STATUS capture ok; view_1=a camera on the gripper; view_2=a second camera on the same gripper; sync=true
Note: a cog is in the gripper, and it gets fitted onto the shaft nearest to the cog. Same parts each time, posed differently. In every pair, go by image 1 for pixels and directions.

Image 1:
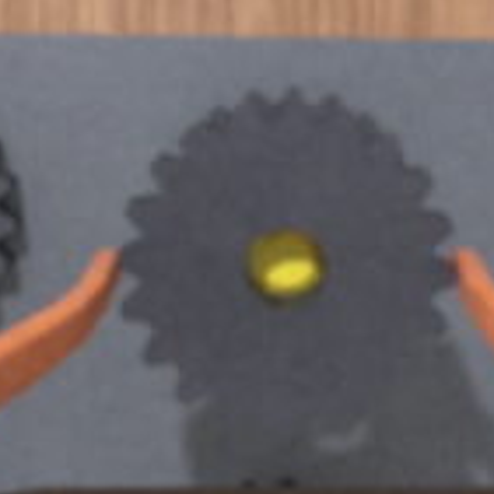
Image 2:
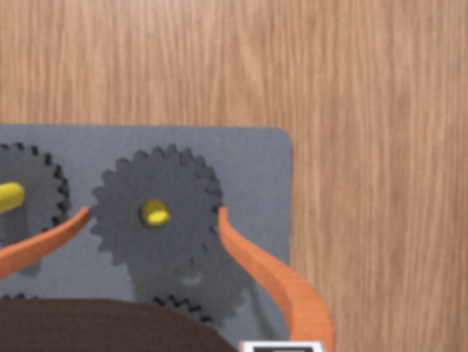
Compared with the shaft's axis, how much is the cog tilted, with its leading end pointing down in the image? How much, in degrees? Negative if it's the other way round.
0
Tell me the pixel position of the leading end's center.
(286, 260)

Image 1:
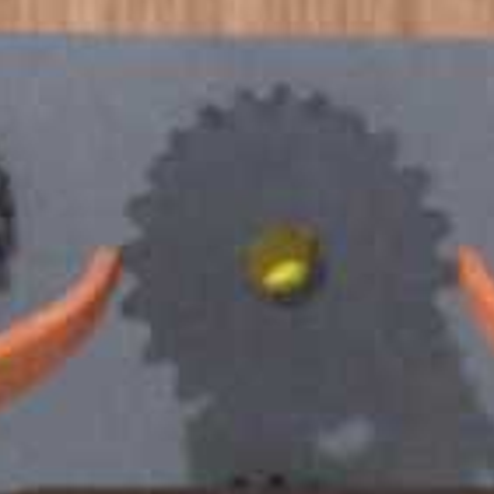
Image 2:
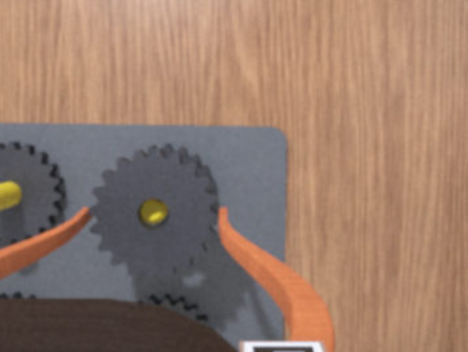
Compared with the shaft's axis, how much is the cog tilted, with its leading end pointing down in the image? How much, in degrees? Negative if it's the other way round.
+3
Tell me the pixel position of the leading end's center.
(287, 261)
